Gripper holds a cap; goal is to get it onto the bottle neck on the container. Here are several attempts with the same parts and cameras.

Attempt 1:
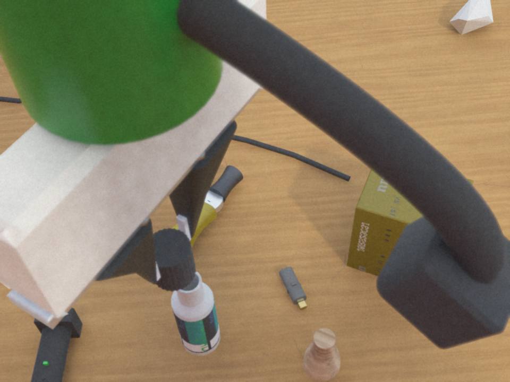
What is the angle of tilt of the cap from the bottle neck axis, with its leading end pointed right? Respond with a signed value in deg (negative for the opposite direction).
0
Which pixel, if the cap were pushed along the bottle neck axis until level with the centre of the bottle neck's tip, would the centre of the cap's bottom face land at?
(179, 292)

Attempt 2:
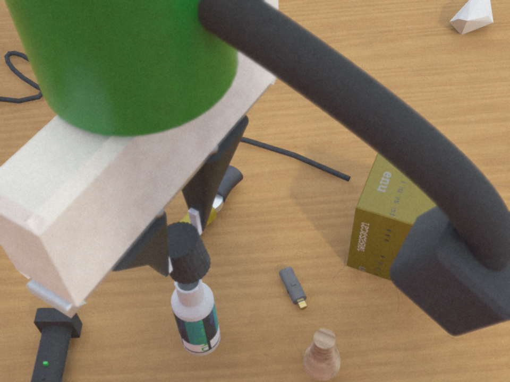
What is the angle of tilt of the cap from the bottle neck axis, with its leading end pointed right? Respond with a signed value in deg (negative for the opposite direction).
+9
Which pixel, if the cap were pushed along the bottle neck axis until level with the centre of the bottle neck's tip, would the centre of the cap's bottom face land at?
(193, 284)

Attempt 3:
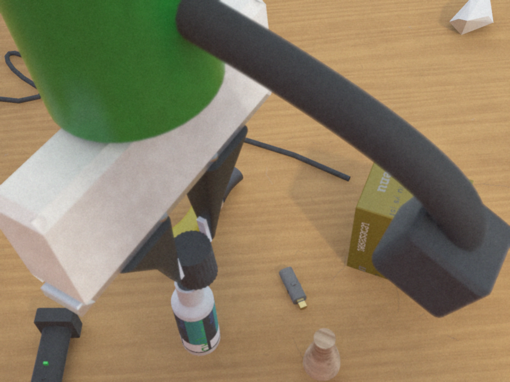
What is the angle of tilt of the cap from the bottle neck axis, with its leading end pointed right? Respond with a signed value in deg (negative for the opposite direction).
+4
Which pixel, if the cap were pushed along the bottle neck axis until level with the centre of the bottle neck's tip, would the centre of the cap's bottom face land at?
(198, 275)

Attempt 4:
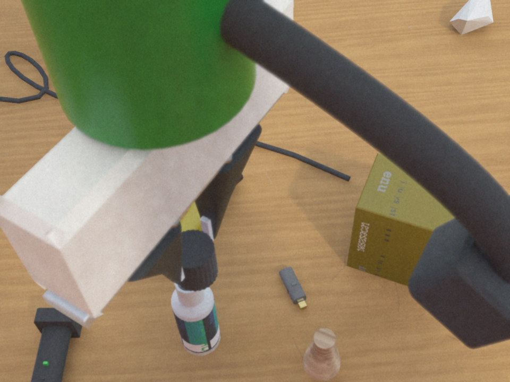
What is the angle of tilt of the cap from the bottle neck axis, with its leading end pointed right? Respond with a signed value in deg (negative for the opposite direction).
0
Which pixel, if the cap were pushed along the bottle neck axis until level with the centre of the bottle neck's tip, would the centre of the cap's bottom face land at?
(199, 287)

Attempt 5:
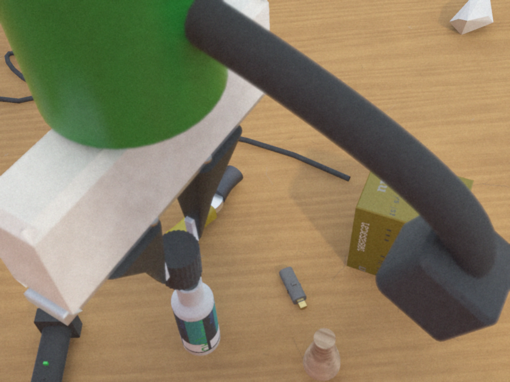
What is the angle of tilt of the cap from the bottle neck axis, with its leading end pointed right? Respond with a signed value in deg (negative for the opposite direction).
-2
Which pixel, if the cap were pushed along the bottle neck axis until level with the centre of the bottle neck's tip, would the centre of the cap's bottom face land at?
(183, 282)
